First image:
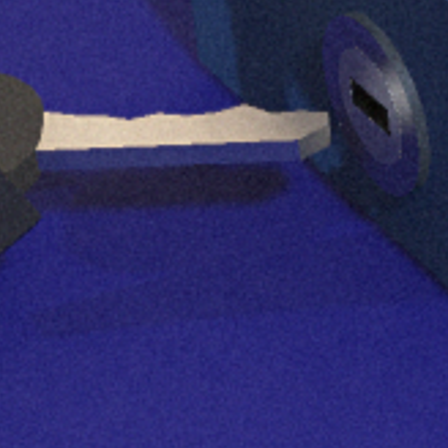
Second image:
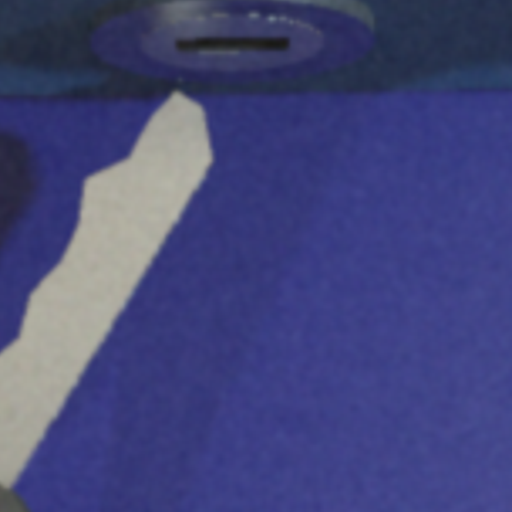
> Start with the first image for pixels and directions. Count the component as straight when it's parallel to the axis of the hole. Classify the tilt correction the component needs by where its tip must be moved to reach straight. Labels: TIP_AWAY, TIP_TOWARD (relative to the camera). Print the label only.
TIP_AWAY
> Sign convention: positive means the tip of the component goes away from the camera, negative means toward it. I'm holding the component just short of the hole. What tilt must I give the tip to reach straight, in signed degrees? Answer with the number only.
27
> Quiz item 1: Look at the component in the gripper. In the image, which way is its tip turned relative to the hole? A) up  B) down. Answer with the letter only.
B
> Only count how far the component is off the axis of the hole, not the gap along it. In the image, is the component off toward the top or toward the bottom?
Bottom
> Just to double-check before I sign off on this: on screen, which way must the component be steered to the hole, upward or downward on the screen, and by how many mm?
Upward, 0.8 mm
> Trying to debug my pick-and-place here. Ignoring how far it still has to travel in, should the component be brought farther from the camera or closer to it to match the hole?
Closer
